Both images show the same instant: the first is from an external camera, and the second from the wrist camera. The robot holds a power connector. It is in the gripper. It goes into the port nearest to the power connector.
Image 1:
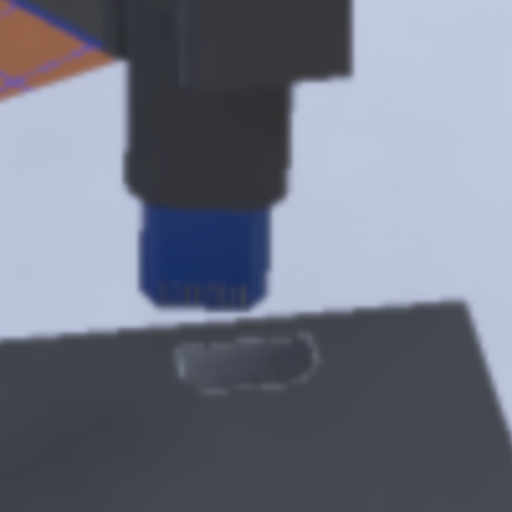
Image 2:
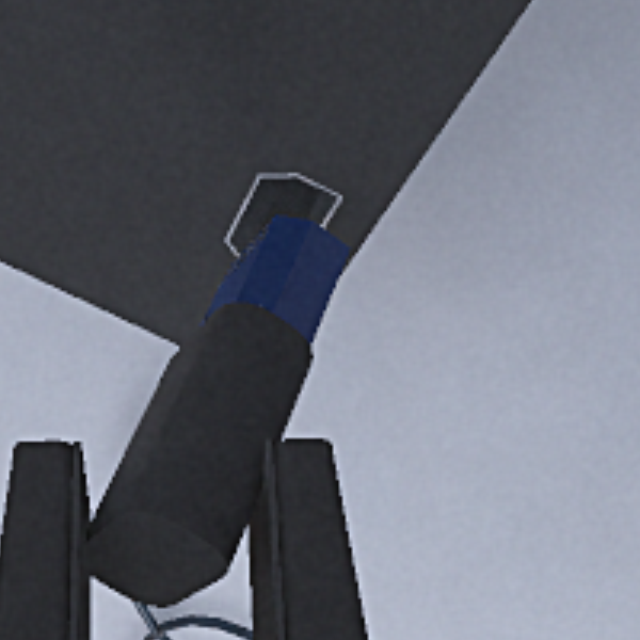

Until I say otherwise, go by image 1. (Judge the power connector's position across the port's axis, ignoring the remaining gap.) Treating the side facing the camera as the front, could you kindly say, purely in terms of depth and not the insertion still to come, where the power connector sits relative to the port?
Behind it
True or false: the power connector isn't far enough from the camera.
False
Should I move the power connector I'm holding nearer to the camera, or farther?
I should move it nearer.
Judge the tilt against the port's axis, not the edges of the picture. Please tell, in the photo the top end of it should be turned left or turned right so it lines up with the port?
left
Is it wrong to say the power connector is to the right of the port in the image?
Yes
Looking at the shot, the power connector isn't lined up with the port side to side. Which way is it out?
Left
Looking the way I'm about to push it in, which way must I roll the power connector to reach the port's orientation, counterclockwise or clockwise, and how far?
Counterclockwise, 10°.
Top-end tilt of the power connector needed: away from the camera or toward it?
The top end needs tilting 2° away from the camera.
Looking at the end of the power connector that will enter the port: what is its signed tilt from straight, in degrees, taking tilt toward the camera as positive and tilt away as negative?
-2°
